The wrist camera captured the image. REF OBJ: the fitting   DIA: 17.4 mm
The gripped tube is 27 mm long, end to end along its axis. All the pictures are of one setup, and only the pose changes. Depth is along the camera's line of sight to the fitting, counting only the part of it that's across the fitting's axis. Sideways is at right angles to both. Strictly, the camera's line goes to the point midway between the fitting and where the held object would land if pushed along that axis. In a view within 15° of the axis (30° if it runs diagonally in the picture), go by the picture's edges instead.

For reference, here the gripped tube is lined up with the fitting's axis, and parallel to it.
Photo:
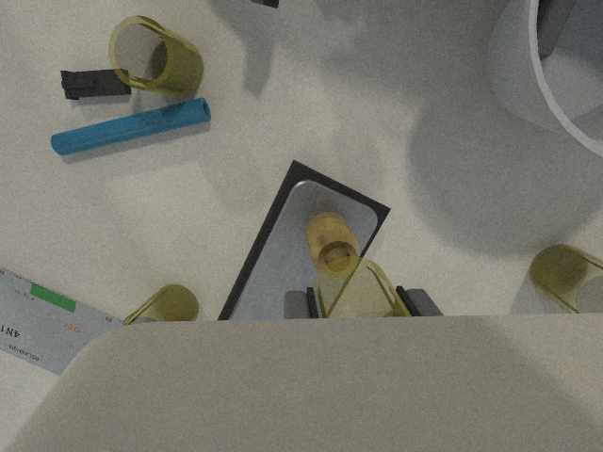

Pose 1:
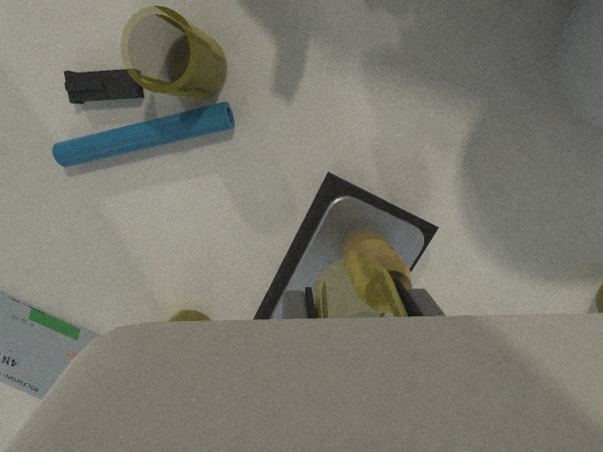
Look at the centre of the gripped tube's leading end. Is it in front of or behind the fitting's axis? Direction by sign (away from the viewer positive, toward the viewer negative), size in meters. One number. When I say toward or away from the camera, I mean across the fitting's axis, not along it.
-0.0056
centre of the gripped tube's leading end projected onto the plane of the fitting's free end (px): (353, 289)
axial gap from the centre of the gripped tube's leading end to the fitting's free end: 0.0011 m

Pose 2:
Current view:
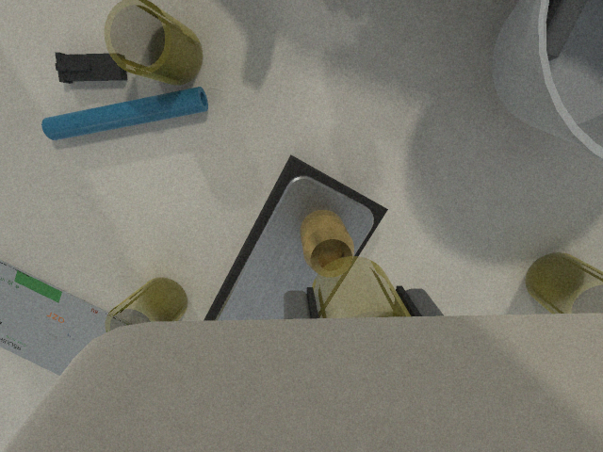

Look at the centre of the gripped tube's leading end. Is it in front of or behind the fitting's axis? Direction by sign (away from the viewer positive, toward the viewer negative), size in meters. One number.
+0.0026
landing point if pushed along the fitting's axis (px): (339, 263)
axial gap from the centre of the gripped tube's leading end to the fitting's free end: 0.0185 m

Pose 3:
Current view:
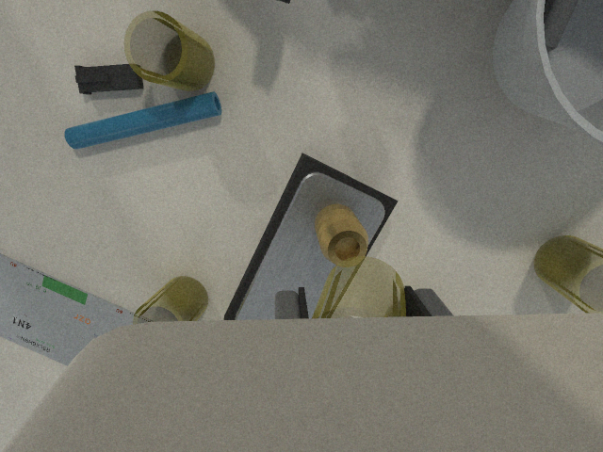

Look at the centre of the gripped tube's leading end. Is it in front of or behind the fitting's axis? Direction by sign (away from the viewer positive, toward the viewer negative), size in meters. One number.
+0.0022
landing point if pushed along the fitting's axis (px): (347, 255)
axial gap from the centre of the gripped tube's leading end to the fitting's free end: 0.0250 m

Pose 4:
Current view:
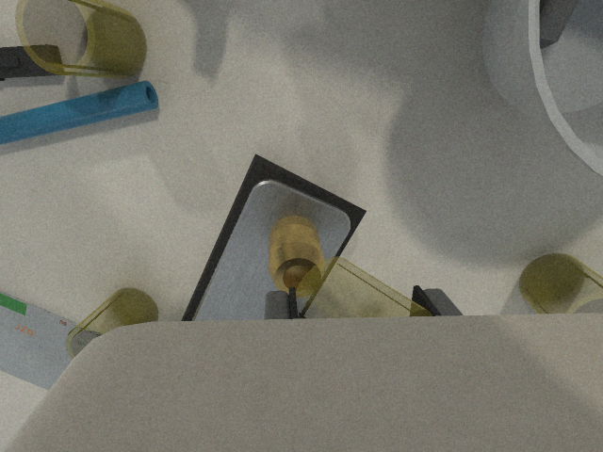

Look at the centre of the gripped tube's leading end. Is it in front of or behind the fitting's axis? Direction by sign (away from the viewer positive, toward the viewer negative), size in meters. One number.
+0.0012
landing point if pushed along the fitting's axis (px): (320, 278)
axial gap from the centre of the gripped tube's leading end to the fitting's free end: 0.0069 m

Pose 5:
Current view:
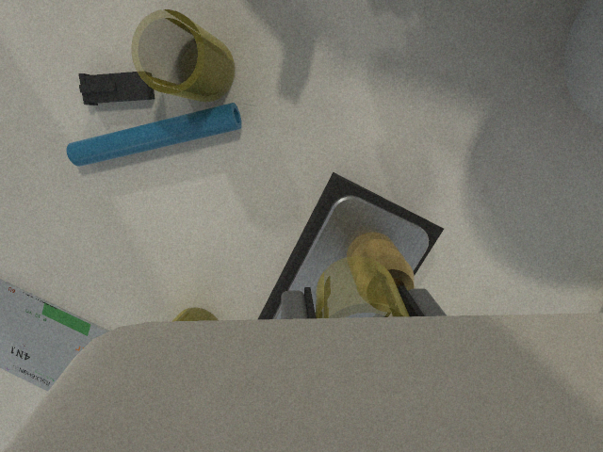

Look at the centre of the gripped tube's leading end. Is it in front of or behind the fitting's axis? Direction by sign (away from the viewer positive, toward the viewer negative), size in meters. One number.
-0.0048
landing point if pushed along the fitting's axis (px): (354, 289)
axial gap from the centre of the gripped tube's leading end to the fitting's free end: 0.0016 m

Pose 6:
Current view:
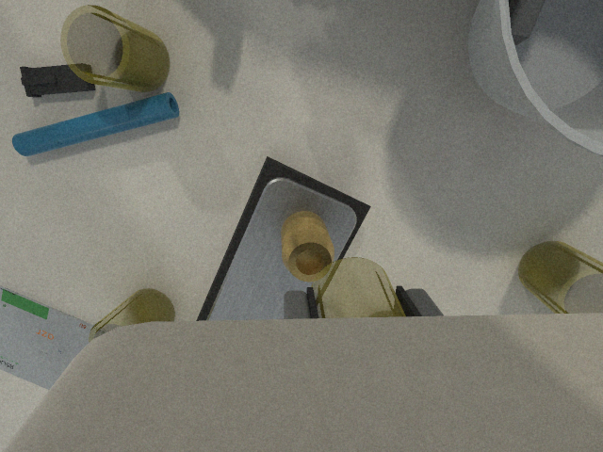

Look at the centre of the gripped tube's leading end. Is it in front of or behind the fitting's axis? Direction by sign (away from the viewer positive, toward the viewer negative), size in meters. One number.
+0.0040
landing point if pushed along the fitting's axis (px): (340, 265)
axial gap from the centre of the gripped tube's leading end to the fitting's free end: 0.0150 m

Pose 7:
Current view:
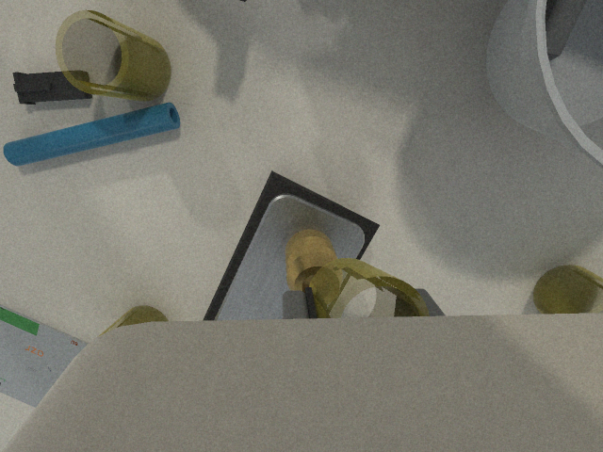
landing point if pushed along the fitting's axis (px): (342, 286)
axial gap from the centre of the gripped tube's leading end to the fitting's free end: 0.0059 m
